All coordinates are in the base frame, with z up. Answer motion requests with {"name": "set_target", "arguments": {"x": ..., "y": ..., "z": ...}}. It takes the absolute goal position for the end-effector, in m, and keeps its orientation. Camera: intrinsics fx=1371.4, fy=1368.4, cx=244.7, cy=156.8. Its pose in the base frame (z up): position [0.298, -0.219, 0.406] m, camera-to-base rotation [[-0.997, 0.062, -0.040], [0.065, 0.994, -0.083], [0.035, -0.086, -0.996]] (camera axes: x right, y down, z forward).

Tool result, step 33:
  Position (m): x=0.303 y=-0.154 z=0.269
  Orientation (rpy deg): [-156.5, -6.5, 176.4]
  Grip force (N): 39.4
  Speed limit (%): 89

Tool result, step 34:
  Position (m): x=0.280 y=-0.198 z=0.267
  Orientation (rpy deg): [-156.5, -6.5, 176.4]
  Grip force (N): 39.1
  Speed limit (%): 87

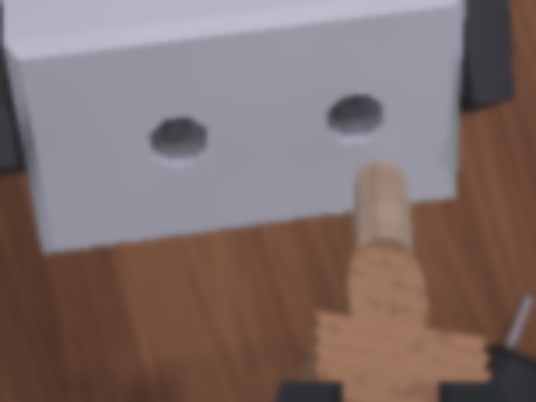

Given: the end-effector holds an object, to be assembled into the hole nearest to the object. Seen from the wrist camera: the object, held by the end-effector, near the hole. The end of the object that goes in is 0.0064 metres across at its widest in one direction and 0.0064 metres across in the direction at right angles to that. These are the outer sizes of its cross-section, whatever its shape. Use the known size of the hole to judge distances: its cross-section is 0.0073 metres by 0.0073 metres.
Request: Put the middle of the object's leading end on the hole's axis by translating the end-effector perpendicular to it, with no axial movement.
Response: {"name": "set_target", "arguments": {"x": 0.282, "y": -0.201, "z": 0.270}}
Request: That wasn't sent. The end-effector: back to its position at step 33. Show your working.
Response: Now at x=0.280 y=-0.198 z=0.267
Move by x=0.023 y=0.044 z=0.002
x: 0.280 + 0.023 = 0.303
y: -0.198 + 0.044 = -0.154
z: 0.267 + 0.002 = 0.269
So: {"name": "set_target", "arguments": {"x": 0.303, "y": -0.154, "z": 0.269}}
